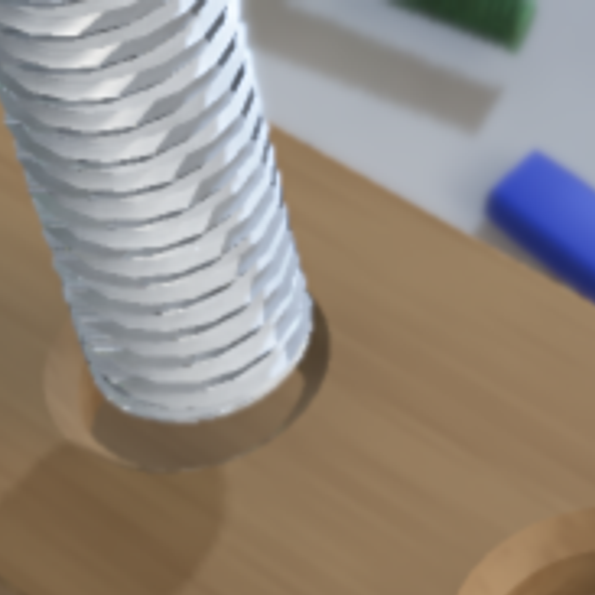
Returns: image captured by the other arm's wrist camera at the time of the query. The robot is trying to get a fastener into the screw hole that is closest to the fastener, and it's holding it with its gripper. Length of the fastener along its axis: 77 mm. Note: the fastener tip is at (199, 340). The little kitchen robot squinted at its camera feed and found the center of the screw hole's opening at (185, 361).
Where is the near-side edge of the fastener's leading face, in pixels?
(218, 415)
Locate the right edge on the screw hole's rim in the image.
(299, 332)
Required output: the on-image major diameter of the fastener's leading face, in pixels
214 px
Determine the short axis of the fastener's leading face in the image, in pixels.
151 px
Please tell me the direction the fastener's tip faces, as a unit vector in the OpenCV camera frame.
[0.25, 0.58, 0.78]
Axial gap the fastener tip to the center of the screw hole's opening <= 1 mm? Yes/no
No
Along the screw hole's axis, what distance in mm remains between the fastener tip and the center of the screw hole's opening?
6 mm
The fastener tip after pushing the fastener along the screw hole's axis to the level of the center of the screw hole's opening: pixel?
(214, 401)
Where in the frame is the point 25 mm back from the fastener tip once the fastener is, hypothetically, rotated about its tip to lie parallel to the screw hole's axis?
(132, 64)
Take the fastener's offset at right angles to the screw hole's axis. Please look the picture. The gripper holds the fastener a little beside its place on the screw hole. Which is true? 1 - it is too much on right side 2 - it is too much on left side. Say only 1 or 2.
1
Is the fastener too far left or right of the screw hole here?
right
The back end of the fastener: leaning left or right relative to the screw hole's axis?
Left
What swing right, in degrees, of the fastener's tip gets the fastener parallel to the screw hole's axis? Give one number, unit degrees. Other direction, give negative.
-2
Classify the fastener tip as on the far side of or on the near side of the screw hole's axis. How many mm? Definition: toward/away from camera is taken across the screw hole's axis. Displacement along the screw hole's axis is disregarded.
Near side, 4 mm
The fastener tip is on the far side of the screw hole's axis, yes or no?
No
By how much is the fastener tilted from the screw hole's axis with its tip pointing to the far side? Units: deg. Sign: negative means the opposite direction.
-1
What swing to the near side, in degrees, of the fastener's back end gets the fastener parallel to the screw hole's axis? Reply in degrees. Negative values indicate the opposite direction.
1
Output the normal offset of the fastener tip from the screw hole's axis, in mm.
5 mm
